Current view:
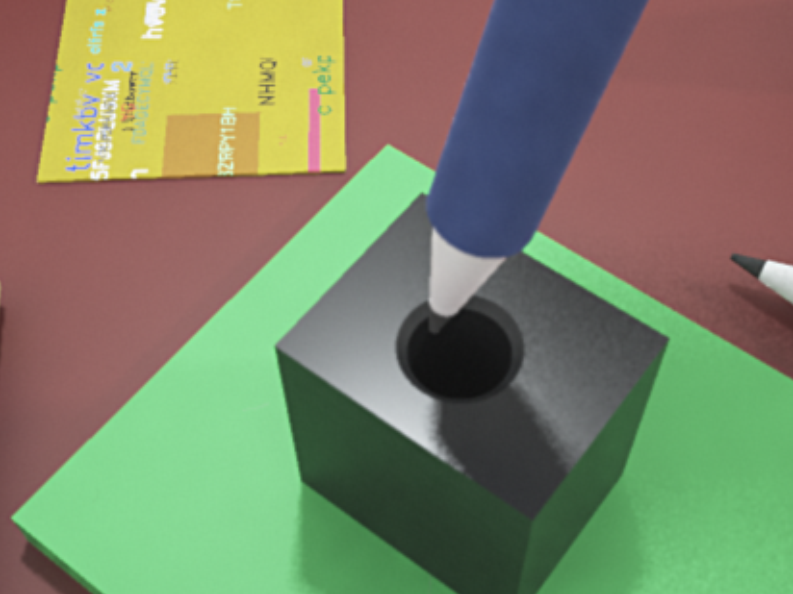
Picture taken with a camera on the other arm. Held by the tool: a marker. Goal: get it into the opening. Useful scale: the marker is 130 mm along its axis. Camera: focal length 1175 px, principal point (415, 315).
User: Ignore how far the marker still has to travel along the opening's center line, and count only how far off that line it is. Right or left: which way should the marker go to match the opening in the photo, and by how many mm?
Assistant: Right, 3.1 mm
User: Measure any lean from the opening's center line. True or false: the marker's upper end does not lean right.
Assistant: false
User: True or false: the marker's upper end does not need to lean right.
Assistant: true
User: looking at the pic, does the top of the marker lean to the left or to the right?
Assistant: right
